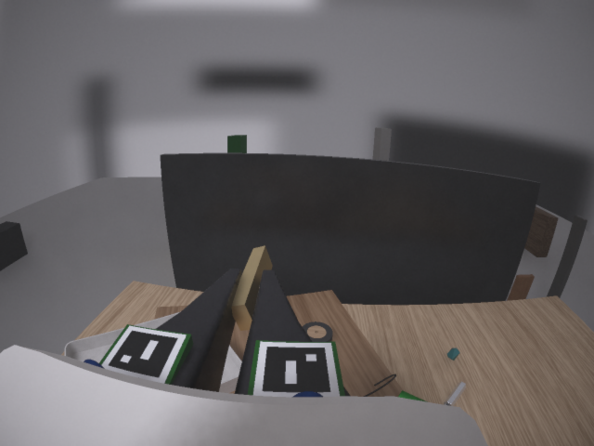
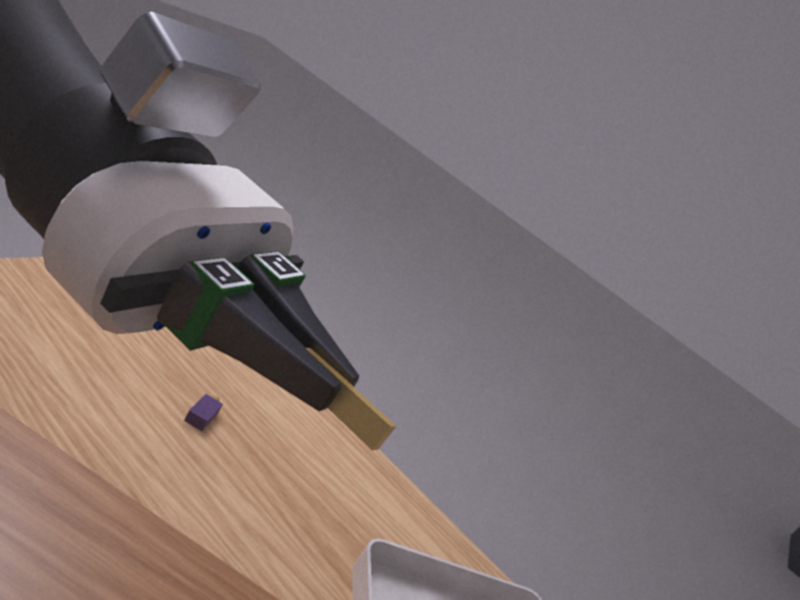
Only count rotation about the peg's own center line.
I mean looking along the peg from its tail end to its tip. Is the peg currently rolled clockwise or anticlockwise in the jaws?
anticlockwise
